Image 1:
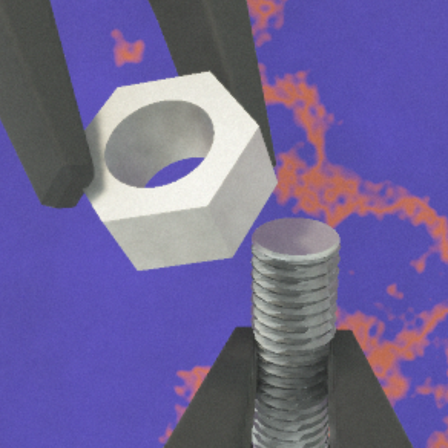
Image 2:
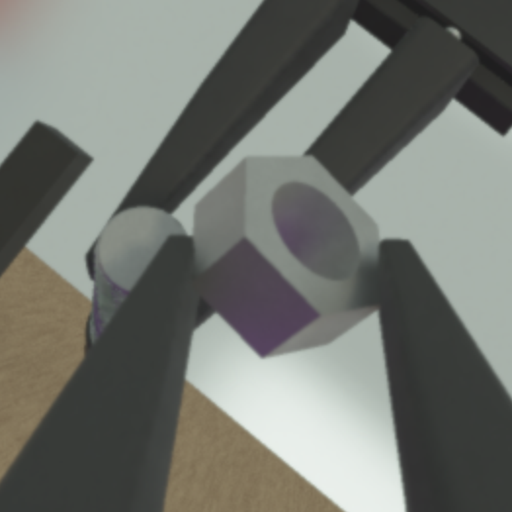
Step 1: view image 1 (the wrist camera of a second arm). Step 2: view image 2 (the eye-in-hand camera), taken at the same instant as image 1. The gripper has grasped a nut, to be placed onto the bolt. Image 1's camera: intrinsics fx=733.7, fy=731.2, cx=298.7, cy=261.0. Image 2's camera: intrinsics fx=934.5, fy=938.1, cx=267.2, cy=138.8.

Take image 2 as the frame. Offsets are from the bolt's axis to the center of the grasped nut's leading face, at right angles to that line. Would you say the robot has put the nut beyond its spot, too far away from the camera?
No
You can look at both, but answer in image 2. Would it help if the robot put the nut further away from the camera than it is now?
Yes
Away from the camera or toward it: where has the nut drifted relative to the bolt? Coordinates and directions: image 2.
Toward it
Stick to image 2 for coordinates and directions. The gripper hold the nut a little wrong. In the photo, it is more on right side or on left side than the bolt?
Right side
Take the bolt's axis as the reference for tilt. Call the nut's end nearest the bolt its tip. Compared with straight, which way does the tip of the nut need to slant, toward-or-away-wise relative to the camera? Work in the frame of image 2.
Away from the camera
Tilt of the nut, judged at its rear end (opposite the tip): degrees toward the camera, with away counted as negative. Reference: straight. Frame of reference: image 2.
-24°
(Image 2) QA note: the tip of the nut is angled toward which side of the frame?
Left
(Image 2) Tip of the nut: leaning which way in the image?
Left
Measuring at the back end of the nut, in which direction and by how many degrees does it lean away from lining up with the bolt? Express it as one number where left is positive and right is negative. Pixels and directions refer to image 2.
-21°
